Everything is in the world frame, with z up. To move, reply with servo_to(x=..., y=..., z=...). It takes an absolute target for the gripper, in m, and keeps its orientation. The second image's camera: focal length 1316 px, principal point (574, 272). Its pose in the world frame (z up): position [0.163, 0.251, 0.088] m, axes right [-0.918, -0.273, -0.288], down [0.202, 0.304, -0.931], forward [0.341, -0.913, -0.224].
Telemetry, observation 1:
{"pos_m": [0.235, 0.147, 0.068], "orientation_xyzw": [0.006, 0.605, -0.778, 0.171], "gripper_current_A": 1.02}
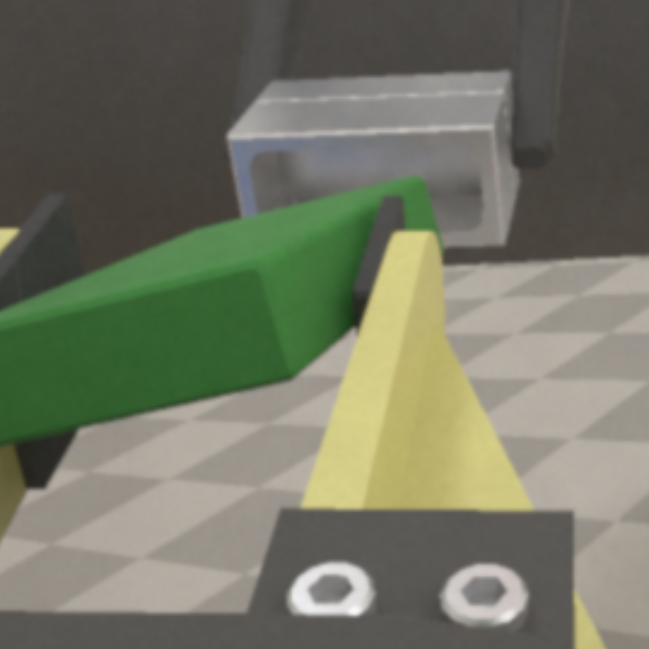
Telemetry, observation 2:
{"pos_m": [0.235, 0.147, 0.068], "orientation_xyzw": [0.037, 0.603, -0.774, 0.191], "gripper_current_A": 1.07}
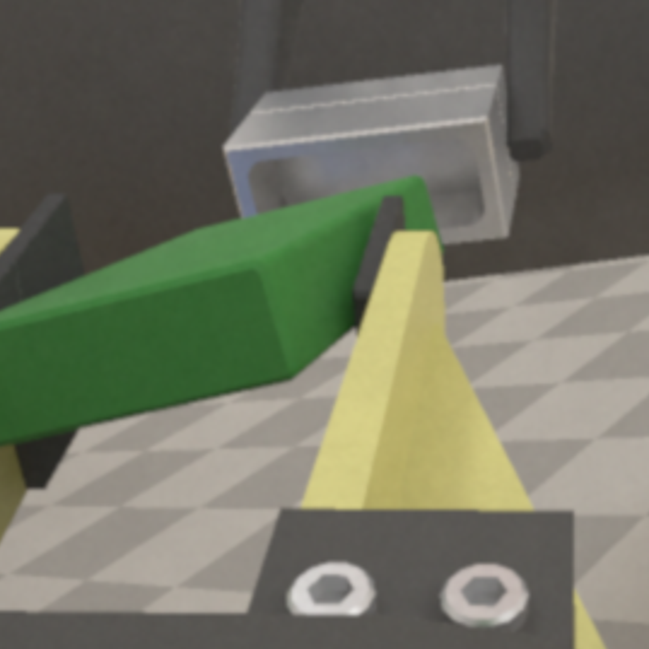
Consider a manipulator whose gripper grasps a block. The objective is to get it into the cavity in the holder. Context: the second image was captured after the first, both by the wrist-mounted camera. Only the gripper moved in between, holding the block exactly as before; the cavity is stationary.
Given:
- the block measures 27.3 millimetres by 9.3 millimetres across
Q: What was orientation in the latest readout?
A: [0.037, 0.603, -0.774, 0.191]
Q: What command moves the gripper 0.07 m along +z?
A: servo_to(x=0.235, y=0.147, z=0.138)
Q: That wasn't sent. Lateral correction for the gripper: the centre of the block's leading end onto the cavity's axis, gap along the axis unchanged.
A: servo_to(x=0.237, y=0.146, z=0.062)
